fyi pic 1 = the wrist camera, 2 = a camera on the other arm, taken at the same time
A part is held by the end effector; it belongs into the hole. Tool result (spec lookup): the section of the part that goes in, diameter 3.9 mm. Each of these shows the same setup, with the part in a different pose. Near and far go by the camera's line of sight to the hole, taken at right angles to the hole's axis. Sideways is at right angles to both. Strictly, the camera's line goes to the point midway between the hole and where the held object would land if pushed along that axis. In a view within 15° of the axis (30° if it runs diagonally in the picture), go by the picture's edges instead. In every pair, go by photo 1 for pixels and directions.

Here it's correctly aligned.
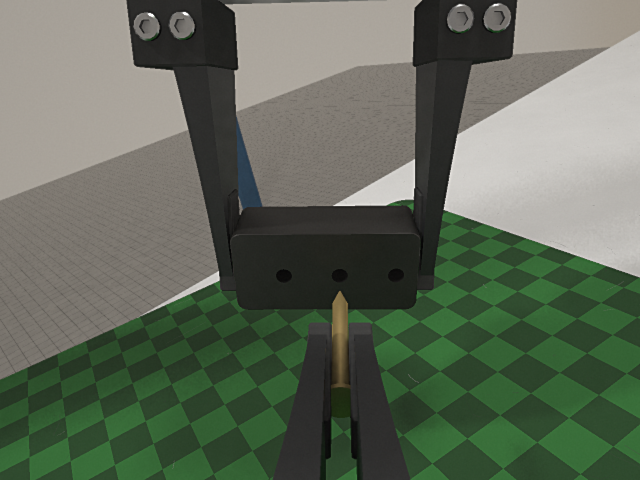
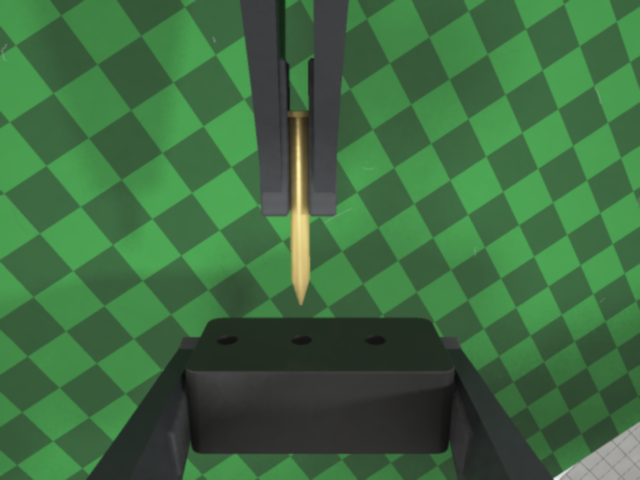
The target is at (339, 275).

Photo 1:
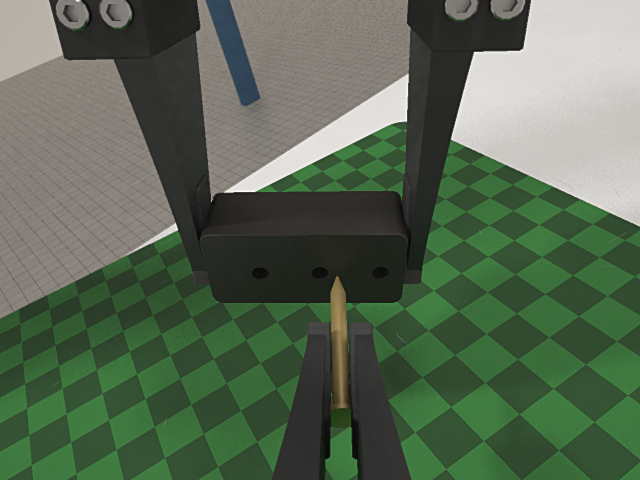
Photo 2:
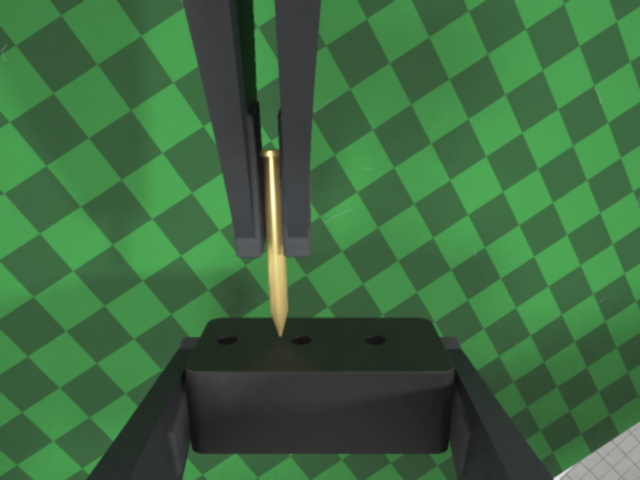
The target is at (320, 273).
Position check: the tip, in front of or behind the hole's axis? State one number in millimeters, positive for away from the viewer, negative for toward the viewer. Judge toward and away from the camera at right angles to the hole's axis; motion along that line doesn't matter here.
0.5
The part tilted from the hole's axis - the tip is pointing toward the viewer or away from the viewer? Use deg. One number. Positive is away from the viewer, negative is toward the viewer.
-2
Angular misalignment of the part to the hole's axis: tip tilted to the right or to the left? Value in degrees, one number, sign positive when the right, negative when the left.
-2
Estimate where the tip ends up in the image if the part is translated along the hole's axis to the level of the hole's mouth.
(337, 275)
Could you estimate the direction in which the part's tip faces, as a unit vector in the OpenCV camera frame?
[0.00, -0.69, 0.73]

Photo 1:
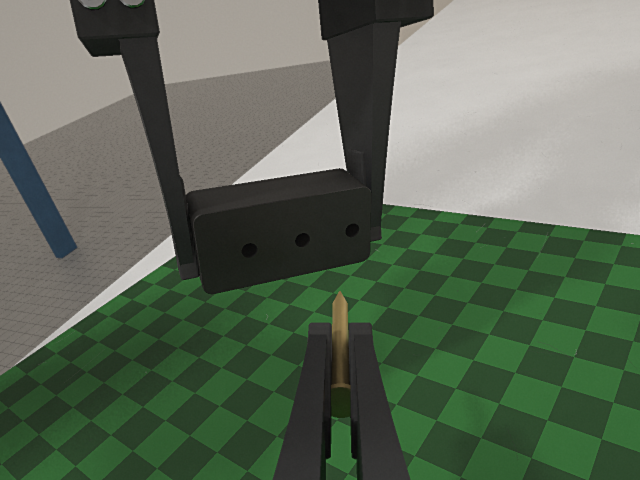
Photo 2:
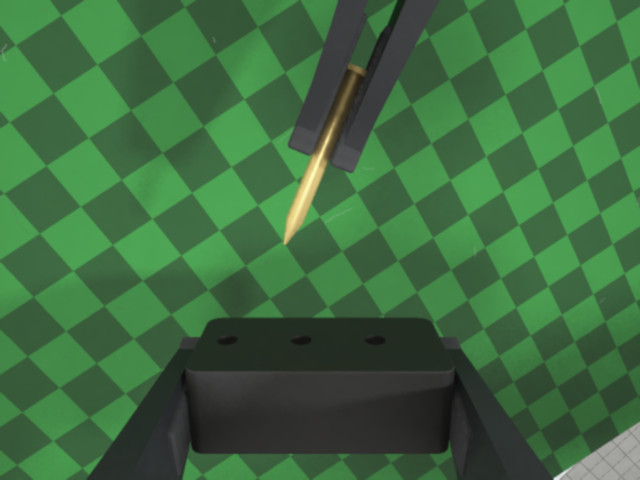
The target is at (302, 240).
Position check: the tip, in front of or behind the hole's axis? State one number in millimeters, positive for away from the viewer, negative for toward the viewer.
8.2
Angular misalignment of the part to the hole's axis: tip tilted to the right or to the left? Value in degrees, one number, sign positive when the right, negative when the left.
20
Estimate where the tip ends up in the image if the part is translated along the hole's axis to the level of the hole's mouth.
(315, 259)
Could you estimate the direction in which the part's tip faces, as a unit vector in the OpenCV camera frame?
[0.03, -0.47, 0.88]

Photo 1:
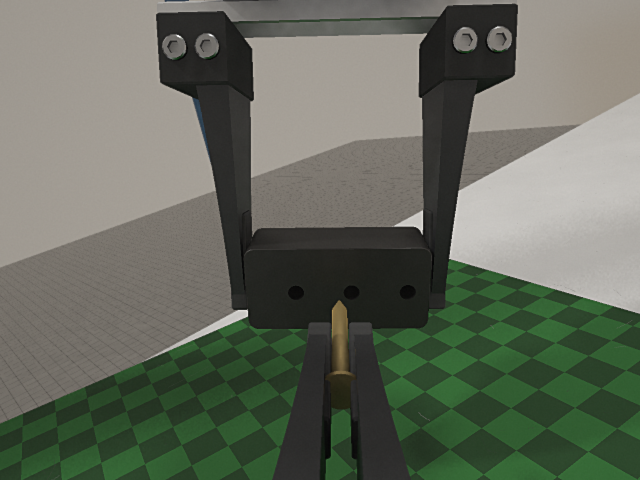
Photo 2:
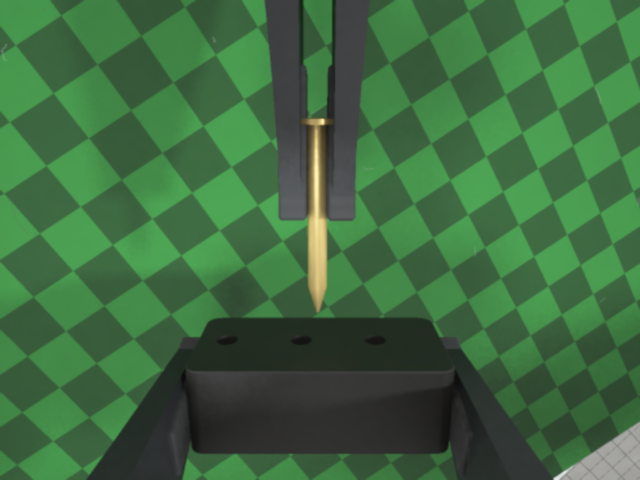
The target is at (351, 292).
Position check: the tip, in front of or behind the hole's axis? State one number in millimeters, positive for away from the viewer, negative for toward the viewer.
-0.9
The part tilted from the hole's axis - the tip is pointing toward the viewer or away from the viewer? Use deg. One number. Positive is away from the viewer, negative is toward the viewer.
0
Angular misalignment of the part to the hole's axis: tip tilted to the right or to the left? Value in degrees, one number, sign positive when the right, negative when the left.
0
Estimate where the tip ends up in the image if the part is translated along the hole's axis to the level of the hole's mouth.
(339, 290)
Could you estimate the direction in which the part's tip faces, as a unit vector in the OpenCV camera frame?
[0.03, -0.34, 0.94]
